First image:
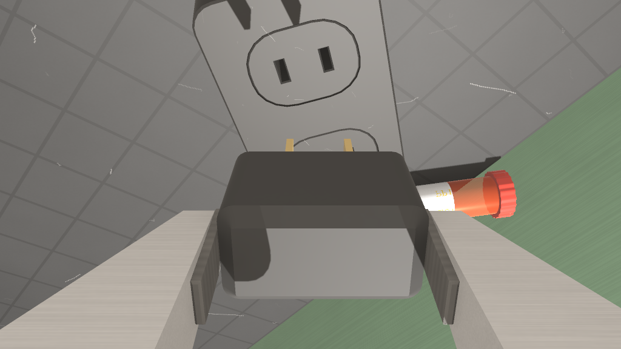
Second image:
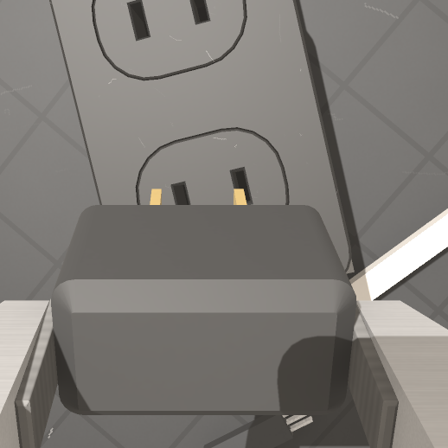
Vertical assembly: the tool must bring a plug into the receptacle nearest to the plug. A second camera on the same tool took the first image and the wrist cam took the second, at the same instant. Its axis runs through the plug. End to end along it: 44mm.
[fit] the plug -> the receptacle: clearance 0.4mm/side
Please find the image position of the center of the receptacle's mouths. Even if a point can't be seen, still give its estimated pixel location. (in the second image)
(211, 194)
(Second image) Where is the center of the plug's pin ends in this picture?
(197, 206)
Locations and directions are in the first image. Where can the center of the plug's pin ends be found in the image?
(318, 151)
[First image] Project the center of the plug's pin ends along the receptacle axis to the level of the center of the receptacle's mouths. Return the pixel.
(302, 62)
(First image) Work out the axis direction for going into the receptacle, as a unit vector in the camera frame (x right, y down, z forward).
[-0.11, -0.69, 0.72]
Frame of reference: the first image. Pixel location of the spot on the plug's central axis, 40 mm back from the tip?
(322, 249)
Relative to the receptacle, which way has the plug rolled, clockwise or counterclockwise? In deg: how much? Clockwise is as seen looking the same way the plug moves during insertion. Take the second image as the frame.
Clockwise, 15°
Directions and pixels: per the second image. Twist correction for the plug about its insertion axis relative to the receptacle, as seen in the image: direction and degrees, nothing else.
counterclockwise 15°
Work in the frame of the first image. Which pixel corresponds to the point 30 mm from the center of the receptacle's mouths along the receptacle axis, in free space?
(316, 132)
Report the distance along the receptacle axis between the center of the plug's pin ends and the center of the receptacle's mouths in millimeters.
38 mm
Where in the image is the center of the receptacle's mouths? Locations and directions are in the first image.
(304, 65)
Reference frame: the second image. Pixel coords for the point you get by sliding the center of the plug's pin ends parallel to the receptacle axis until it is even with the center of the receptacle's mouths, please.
(214, 199)
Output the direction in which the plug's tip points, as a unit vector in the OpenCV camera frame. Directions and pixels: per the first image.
[0.00, -0.42, 0.91]
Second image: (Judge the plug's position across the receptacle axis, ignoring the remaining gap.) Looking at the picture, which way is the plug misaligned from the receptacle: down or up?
Down
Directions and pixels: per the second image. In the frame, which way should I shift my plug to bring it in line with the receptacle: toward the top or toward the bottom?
top
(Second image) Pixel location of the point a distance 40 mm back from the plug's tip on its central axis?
(202, 343)
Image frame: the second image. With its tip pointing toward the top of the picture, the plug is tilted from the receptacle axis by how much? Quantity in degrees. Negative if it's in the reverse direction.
19
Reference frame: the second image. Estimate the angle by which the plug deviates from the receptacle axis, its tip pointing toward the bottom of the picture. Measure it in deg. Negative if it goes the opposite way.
-19
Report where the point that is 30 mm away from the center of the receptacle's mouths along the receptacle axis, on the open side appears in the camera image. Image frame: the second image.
(198, 198)
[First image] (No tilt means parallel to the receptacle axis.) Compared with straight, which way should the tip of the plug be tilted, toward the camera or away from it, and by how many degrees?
Toward the camera, 20°
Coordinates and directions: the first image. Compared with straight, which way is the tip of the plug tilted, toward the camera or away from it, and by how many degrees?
Away from the camera, 20°
